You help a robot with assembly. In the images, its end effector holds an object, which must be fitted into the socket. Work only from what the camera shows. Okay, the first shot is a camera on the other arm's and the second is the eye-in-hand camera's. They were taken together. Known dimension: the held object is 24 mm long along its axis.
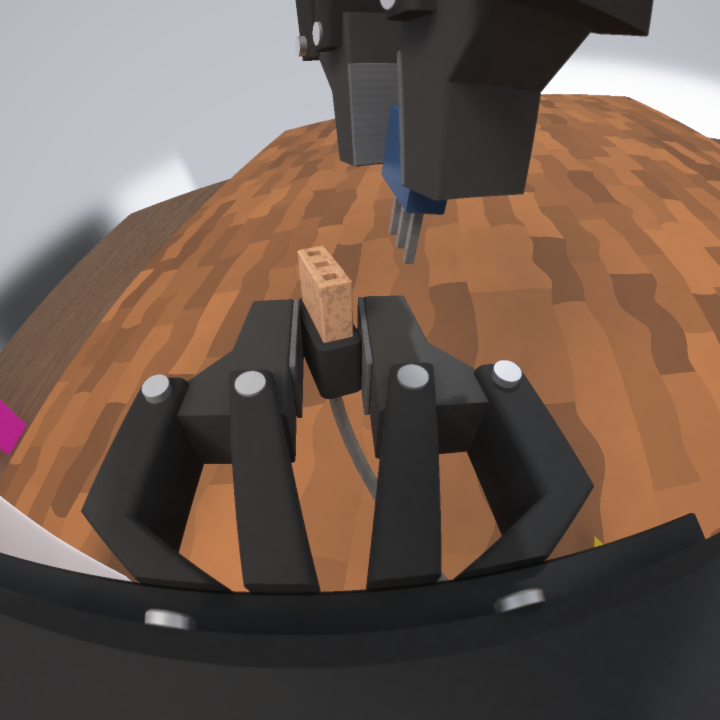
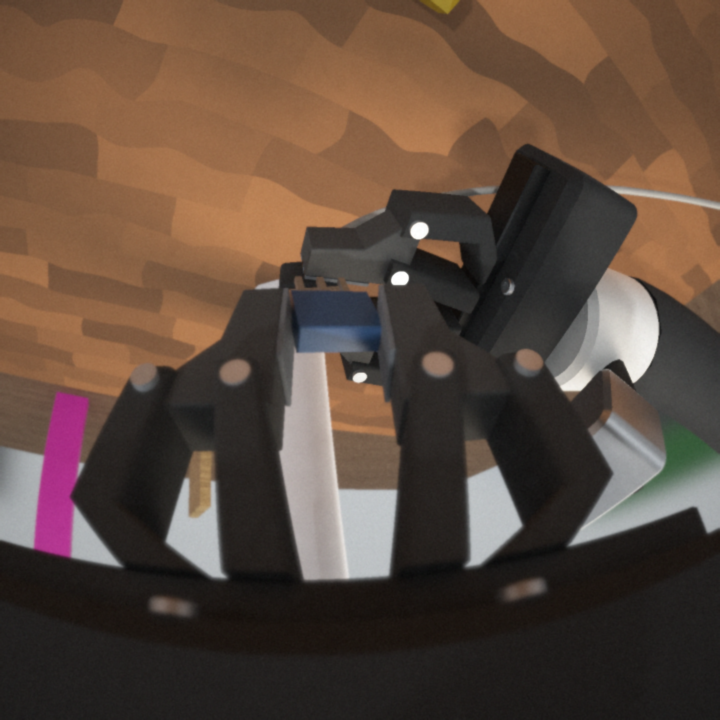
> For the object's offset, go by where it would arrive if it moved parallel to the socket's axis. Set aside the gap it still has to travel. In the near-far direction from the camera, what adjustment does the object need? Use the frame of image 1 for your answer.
Move it nearer the camera.
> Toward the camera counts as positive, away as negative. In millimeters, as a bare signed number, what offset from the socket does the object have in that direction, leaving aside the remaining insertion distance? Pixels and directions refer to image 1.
-3
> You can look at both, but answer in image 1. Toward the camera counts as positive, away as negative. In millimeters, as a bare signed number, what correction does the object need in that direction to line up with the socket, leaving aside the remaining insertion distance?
3
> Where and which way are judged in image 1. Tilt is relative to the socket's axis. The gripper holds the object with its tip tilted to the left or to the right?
The tip is tilted to the left.
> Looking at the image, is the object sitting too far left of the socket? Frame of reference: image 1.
No
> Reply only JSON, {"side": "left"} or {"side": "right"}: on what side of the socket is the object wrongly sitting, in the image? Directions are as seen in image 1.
{"side": "right"}
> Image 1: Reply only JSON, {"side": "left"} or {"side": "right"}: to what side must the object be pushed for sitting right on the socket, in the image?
{"side": "left"}
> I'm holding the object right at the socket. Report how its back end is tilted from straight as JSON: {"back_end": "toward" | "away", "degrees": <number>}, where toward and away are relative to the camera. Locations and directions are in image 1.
{"back_end": "toward", "degrees": 6}
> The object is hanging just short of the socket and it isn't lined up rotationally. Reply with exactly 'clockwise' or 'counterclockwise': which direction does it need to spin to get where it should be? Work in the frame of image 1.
counterclockwise
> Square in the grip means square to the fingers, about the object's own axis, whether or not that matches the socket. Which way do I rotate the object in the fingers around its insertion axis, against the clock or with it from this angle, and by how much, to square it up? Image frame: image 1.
Against the clock, 10°
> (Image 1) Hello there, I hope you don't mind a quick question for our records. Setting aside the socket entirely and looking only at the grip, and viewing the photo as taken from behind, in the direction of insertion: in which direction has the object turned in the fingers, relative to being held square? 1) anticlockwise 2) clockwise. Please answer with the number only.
2
